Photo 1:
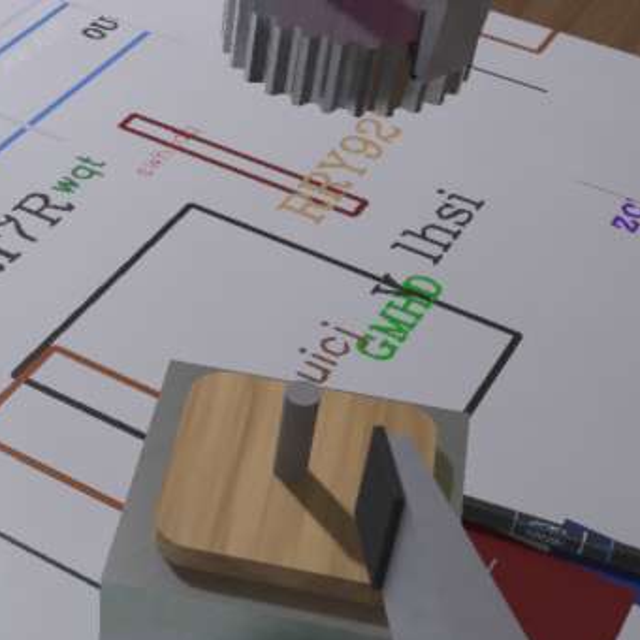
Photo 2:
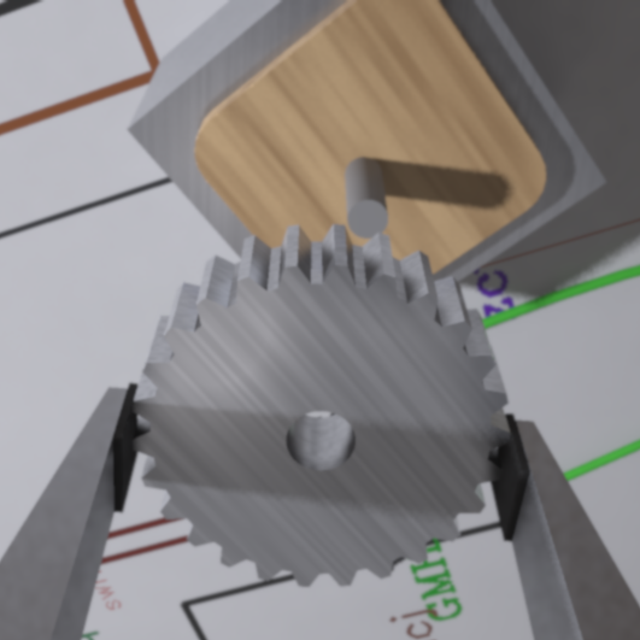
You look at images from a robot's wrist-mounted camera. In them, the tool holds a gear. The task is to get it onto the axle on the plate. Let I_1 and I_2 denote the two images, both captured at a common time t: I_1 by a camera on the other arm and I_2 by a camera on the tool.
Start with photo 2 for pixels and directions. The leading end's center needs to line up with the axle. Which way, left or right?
Right
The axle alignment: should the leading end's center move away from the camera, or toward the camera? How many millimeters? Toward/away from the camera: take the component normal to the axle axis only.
Away, 9 mm
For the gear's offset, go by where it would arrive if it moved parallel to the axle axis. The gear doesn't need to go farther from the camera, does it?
Yes, it does.
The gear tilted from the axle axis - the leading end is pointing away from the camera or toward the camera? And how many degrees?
Away, 2.0°
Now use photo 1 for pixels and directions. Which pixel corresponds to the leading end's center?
[345, 50]
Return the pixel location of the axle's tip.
[302, 392]
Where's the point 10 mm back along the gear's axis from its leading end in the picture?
[353, 5]
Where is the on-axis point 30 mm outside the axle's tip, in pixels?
[318, 298]
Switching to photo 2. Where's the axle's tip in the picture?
[367, 219]
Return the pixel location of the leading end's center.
[320, 390]
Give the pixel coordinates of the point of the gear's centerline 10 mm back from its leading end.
[320, 424]
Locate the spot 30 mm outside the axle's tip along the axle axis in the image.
[373, 277]
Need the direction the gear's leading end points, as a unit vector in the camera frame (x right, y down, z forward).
[0.00, -0.52, 0.85]
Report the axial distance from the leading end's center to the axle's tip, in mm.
86 mm
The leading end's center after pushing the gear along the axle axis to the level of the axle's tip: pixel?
[320, 185]
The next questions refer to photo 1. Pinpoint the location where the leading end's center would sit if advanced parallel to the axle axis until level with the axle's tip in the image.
[296, 356]
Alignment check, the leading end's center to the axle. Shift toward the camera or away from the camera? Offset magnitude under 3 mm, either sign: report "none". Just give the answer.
Toward
